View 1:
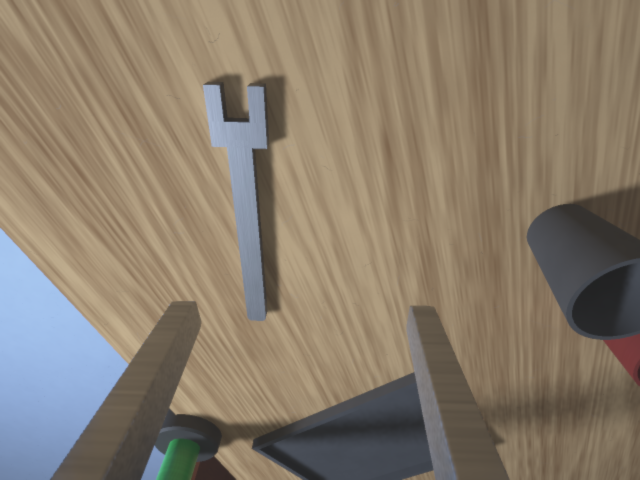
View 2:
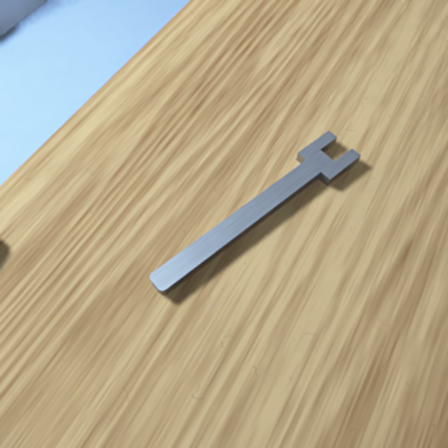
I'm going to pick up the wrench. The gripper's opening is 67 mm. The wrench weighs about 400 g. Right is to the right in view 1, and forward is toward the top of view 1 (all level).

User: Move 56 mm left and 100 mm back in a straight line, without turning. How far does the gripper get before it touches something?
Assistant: All the way
